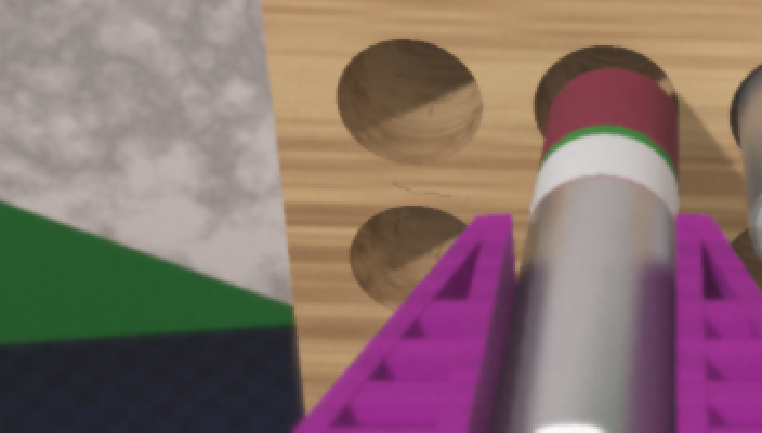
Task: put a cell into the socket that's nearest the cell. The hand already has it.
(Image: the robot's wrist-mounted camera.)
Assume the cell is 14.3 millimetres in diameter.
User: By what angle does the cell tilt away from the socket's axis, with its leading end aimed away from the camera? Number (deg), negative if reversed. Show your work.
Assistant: Leading end at [613, 122]
30 mm back along its center line: [595, 312]
If it were straight, that would be at [598, 311]
The difference has a component of 1.0 px further from the camera
At about 9.12 px/mm, that's 1.0 / 9.12 = 0.1 mm
Its tail end leans asin(0.1 / 30) = 0° that way
=> 0
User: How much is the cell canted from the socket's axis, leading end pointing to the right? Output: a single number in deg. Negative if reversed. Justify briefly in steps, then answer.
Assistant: Leading end at [613, 122]
30 mm back along its center line: [595, 312]
If it were straight, that would be at [598, 311]
The difference has a component of 3.5 px to the left
At about 11.5 px/mm, that's 3.5 / 11.5 = 0.3 mm
Its tail end leans asin(0.3 / 30) = 1° that way, so its leading end points to the right
=> +1
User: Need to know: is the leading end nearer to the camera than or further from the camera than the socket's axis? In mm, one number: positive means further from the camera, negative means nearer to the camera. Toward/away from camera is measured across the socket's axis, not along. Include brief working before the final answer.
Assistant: Leading end at [613, 122], socket at [606, 109]
Gap along the axis ≈ 3.0 mm
Pushed straight in, it lands at [614, 108]
Its miss has a component of 1.9 px nearer to the camera
Scale that way ≈ 7.65 px/mm
Offset = 1.9 / 7.65 = 0.2 mm
=> -0.2
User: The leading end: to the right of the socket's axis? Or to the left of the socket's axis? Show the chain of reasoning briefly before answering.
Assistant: Leading end at [613, 122], socket at [606, 109]
Gap along the axis ≈ 3.0 mm
Pushed straight in, it lands at [614, 108]
Its miss has a component of 8.6 px to the right
Scale that way ≈ 8.92 px/mm
Offset = 8.6 / 8.92 = 1.0 mm
=> Right
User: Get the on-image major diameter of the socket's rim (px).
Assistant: 145
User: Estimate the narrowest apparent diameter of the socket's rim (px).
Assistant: 124
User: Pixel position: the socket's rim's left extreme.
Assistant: [533, 103]
